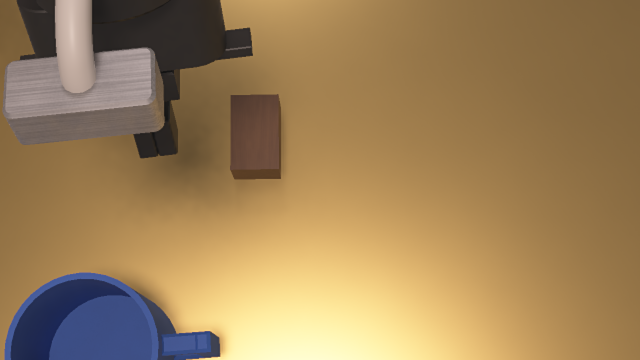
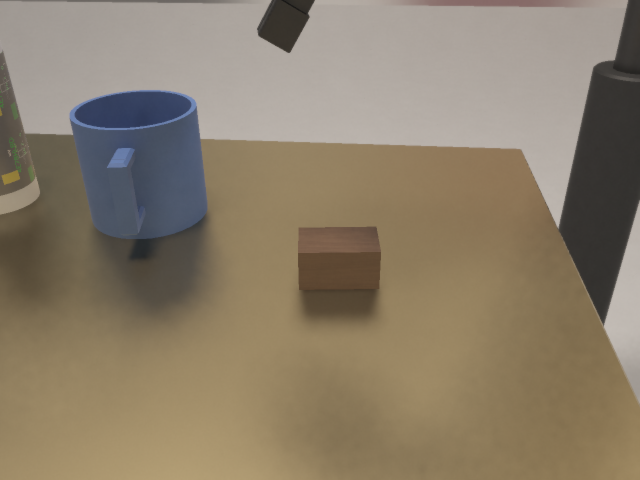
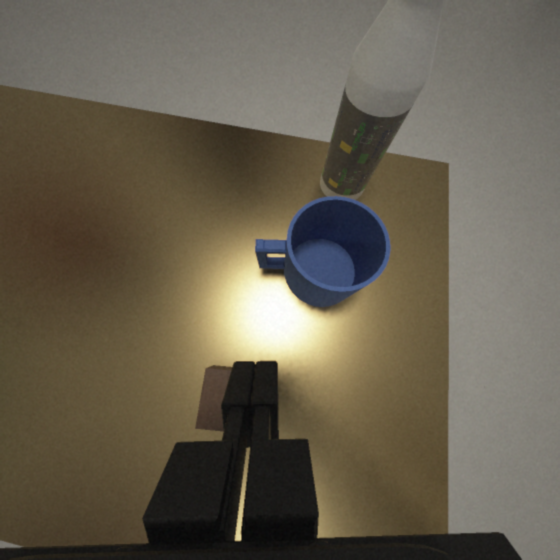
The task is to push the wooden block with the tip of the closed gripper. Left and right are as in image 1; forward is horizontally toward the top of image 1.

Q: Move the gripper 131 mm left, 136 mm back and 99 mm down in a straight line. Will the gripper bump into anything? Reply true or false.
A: true
